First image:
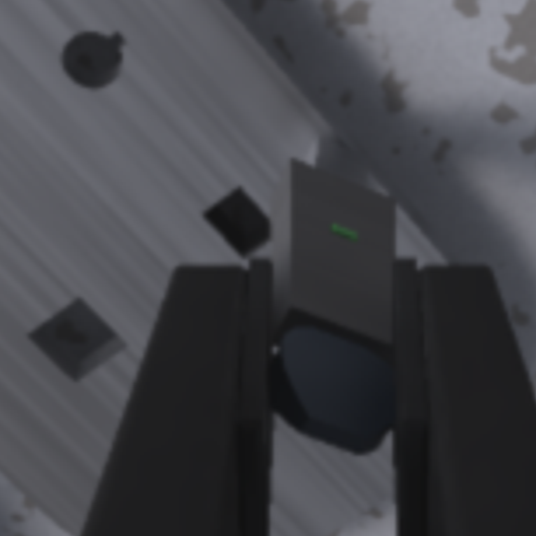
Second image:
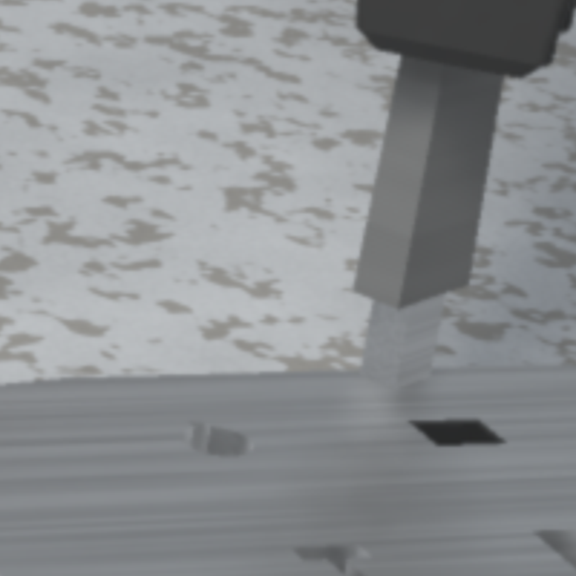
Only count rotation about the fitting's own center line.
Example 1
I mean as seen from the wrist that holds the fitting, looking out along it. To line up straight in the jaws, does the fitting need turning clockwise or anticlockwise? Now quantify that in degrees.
24° anticlockwise
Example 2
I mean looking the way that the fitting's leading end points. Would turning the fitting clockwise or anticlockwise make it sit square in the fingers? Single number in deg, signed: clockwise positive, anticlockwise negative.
-24
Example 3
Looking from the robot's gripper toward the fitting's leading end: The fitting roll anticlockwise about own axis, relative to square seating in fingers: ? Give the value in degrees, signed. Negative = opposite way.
-24
